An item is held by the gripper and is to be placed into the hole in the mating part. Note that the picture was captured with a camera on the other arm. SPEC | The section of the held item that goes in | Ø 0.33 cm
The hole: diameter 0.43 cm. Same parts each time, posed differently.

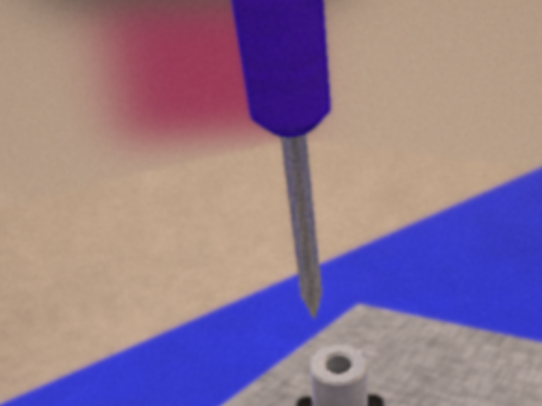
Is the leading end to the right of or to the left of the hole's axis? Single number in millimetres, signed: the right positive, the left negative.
-3.5
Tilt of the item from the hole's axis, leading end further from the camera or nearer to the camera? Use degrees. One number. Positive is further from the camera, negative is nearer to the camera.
1
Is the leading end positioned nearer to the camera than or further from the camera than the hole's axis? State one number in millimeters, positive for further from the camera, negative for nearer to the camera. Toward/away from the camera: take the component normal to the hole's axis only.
0.6

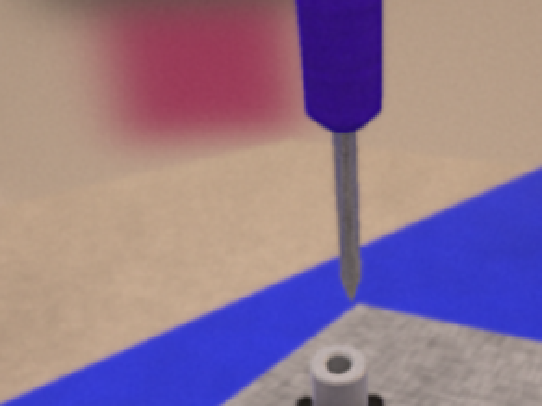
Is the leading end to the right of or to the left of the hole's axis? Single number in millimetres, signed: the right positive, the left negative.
2.4
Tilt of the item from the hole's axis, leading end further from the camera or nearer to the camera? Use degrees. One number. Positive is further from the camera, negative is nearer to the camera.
3
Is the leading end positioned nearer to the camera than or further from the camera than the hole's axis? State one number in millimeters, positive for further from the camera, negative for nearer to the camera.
6.2

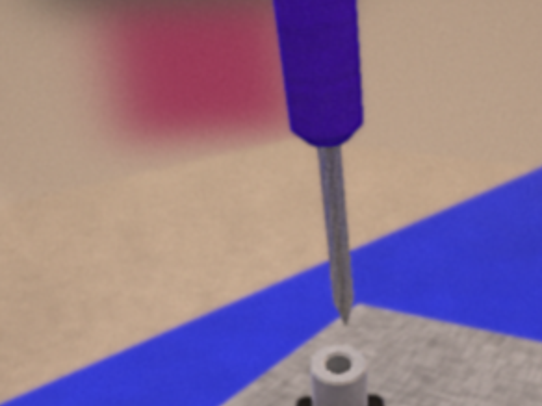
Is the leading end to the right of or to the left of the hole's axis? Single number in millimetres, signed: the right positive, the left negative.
1.4
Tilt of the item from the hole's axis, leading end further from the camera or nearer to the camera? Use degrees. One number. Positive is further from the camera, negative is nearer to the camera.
-5
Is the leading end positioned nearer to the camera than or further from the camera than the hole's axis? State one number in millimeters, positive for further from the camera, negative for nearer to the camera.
3.3

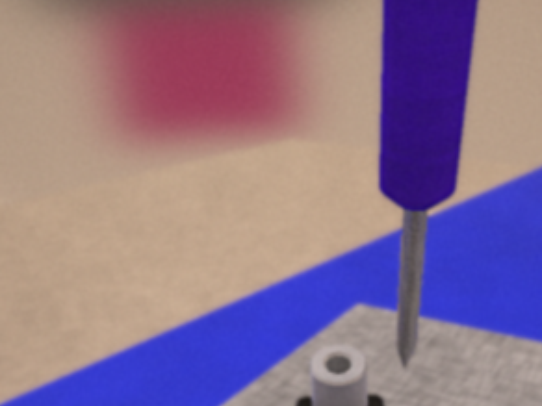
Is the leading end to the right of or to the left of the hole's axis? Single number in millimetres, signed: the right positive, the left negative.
10.8
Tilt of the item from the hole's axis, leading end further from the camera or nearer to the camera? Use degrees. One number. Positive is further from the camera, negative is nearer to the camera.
1
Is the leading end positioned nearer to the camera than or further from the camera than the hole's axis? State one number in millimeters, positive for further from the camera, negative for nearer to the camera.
-0.9

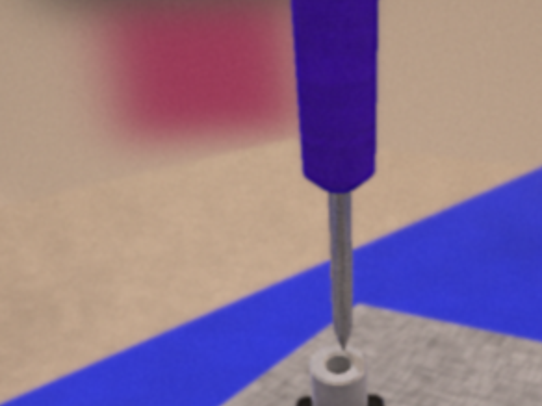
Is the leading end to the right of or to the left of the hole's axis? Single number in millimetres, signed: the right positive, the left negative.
0.9
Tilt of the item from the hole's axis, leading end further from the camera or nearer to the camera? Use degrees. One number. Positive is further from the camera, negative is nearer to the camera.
0
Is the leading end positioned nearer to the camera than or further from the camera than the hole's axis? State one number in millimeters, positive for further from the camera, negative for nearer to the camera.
3.0

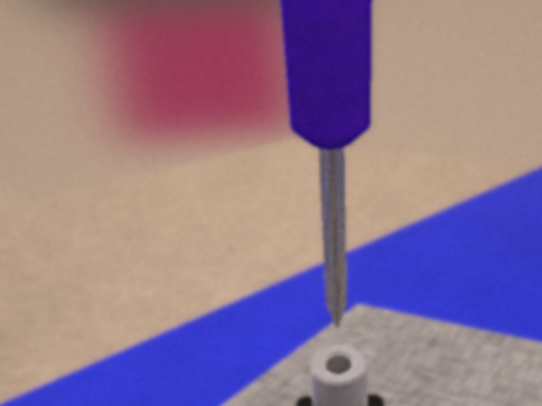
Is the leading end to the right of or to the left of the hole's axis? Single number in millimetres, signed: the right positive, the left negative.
0.0
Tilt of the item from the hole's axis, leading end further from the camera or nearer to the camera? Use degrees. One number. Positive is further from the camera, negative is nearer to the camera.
0
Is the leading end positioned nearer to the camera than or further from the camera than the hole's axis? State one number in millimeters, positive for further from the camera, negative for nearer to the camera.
0.0

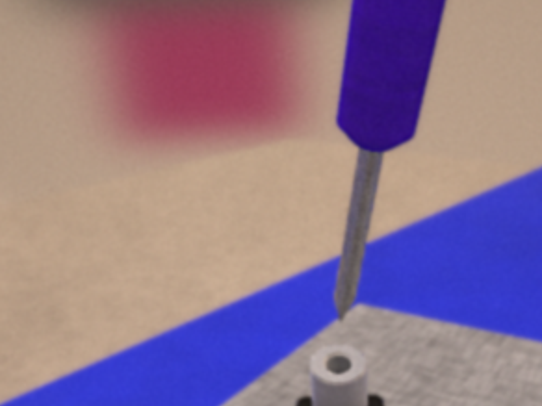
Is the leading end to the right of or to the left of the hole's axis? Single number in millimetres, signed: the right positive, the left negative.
0.5
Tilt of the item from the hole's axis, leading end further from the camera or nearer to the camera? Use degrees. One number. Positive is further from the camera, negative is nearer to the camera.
3
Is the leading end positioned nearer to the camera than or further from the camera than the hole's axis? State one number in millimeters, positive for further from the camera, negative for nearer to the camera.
1.3
